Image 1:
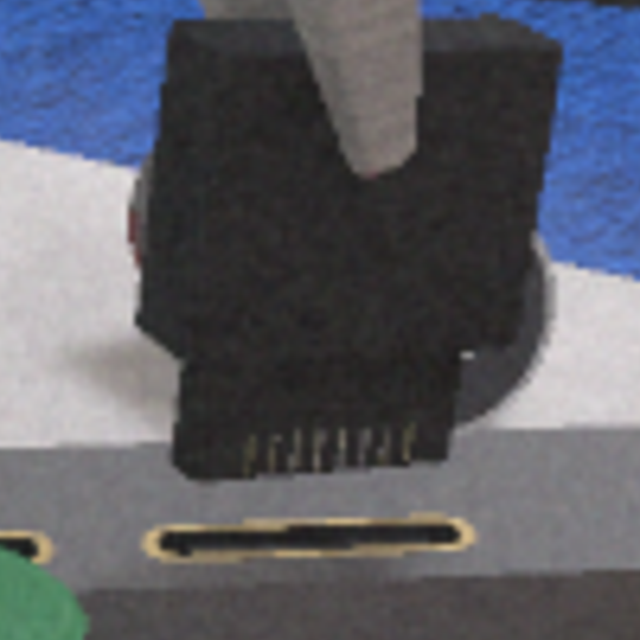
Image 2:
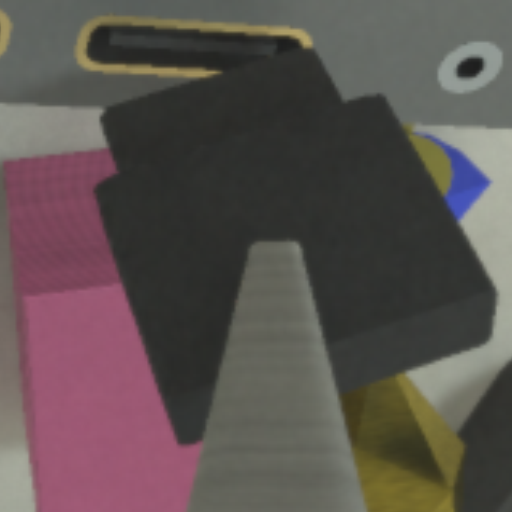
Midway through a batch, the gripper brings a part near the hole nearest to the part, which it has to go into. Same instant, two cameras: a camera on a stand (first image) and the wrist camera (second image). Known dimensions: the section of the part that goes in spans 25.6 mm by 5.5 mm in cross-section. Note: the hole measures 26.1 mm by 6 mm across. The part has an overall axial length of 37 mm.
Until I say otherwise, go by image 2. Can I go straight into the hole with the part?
Not yet. Tilt the part's back end 5 degrees to the left and 5 degrees nearer to the camera, pivoting on its leading end. Twist it 22 degrees clockwise, as seen from its back end. Then slide it straight in.
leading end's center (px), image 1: [310, 461]
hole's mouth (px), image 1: [309, 538]
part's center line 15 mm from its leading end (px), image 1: [333, 294]
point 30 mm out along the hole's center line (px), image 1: [311, 198]
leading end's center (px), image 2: [209, 90]
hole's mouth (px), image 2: [195, 49]
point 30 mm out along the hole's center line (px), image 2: [259, 243]
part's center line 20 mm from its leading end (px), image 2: [271, 227]
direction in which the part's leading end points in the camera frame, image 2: [-0.28, -0.69, 0.67]
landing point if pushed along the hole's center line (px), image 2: [196, 50]
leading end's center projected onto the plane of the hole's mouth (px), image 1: [310, 539]
